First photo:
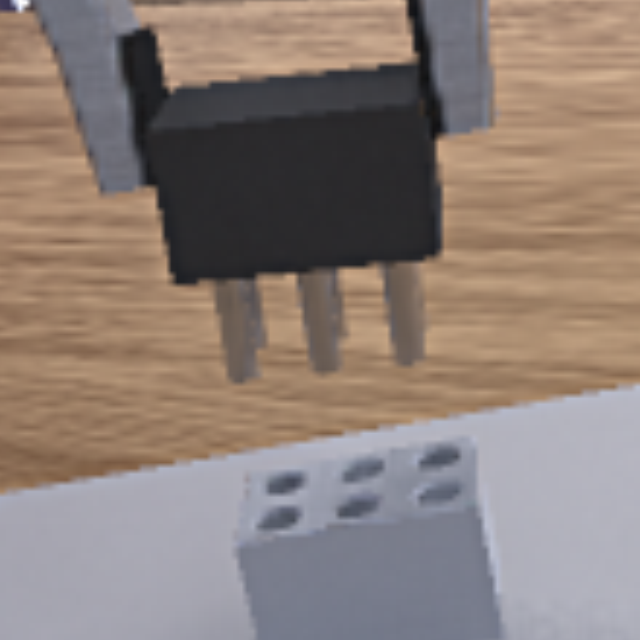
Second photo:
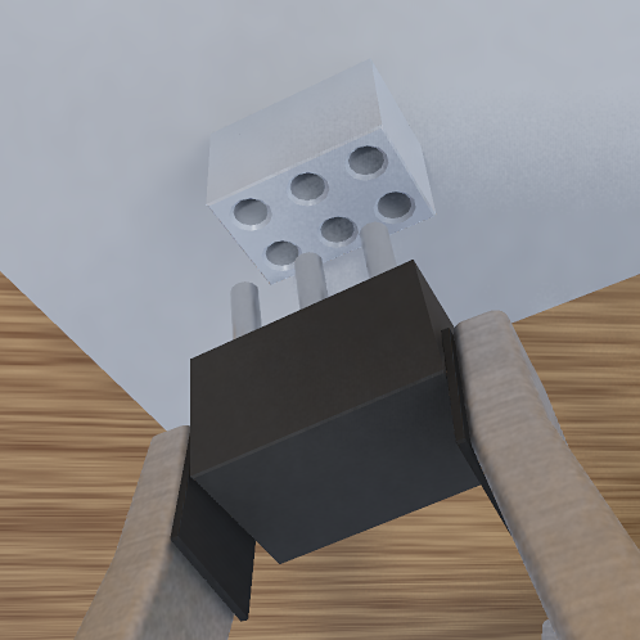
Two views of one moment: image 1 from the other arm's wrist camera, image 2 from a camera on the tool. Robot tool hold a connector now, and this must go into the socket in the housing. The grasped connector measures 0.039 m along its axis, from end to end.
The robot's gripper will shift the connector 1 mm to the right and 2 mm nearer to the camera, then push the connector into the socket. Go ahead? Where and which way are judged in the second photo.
Not yet. That move goes the wrong way. Tilt the connector's rear end 3° to the left, pivoting on its leading end. Move the connector 1 mm to the right and 2 mm further from the camera. Then push it straight in.
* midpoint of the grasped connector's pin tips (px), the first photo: [329, 352]
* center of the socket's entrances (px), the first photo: [358, 487]
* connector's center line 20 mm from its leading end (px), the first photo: [310, 223]
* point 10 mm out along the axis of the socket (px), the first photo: [345, 427]
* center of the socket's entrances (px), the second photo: [322, 211]
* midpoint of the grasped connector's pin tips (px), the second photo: [324, 286]
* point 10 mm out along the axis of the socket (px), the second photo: [325, 246]
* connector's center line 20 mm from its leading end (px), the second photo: [338, 374]
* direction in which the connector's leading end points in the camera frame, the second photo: [-0.12, -0.60, 0.79]
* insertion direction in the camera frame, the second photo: [-0.06, -0.63, 0.77]
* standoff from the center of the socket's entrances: 22 mm
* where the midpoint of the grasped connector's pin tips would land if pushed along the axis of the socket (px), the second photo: [318, 205]
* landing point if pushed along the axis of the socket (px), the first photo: [358, 482]
